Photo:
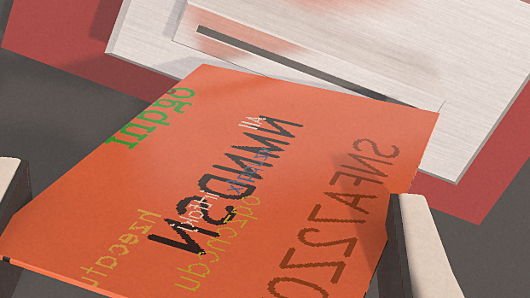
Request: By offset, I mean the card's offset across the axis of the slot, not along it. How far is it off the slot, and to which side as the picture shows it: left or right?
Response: 1 mm to the right

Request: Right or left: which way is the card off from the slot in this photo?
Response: It's off to the right.

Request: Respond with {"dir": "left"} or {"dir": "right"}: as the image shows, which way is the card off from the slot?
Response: {"dir": "right"}

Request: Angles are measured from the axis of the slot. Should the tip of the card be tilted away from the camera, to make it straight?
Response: No

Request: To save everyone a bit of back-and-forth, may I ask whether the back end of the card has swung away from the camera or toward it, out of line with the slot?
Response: Toward

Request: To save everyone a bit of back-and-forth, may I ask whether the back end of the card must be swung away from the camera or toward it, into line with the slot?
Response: Away

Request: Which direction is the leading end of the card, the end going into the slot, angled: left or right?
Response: right

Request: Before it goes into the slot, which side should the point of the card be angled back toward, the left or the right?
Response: It should be angled back toward the left.

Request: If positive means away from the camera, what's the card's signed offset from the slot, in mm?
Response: -1 mm

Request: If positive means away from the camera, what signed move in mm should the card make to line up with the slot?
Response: +1 mm

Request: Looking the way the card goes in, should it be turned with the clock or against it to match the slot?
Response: With it

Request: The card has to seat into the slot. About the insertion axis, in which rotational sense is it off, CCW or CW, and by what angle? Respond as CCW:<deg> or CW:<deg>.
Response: CCW:19
